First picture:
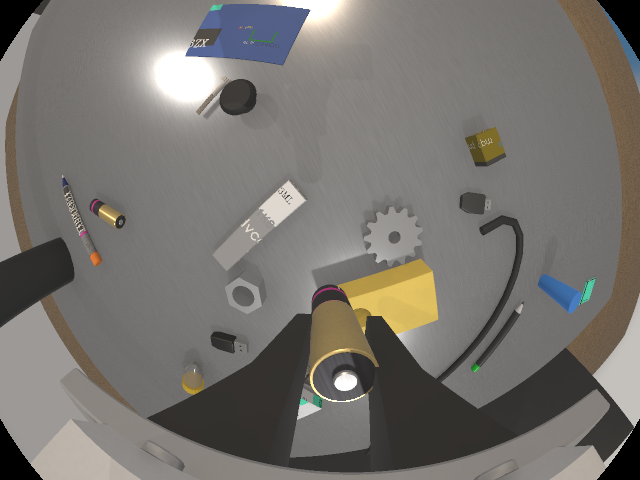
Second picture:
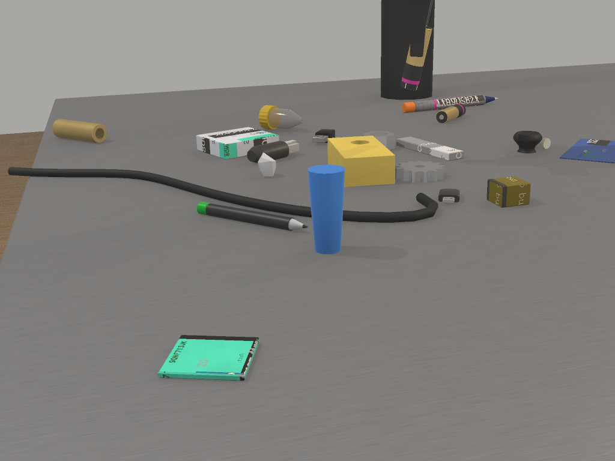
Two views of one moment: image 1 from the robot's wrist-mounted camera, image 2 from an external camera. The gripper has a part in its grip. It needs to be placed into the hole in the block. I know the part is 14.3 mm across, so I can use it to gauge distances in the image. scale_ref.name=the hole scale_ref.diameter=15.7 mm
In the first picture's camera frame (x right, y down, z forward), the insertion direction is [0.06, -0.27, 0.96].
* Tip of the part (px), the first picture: [329, 301]
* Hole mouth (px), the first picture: [359, 318]
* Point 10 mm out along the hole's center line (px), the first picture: [361, 327]
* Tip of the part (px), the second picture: [408, 87]
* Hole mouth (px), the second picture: [359, 142]
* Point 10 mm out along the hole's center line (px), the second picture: [359, 130]
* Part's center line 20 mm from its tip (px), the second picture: [414, 63]
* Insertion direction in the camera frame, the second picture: [0.03, 0.95, 0.32]
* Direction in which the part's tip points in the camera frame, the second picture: [-0.17, 0.89, 0.43]
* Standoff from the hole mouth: 4.17 cm
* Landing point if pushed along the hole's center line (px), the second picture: [408, 138]
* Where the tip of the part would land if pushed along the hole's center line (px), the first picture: [330, 263]
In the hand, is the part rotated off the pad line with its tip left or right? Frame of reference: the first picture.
Left
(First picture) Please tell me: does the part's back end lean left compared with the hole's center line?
No
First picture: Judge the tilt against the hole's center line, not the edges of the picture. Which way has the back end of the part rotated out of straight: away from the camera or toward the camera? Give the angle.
Toward the camera, 12.0°
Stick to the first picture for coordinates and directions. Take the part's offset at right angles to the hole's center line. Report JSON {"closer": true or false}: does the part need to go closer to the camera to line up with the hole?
{"closer": false}
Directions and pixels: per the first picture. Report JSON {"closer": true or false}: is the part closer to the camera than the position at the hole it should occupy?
{"closer": true}
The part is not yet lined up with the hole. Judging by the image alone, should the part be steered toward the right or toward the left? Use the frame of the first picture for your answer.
Toward the right
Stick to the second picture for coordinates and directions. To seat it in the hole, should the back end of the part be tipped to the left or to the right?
left
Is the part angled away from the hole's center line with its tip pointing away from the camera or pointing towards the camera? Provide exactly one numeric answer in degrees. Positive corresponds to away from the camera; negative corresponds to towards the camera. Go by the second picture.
5.8
